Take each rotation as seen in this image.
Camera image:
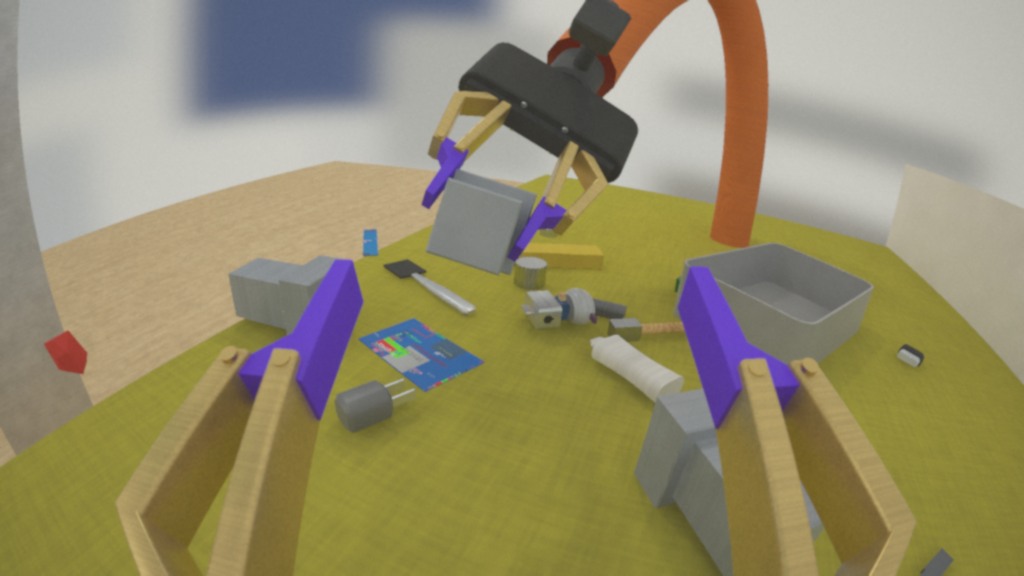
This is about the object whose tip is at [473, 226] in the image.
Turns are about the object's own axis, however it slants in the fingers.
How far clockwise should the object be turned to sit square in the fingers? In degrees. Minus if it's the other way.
+13

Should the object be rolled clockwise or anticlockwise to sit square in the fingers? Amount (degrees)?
13° clockwise
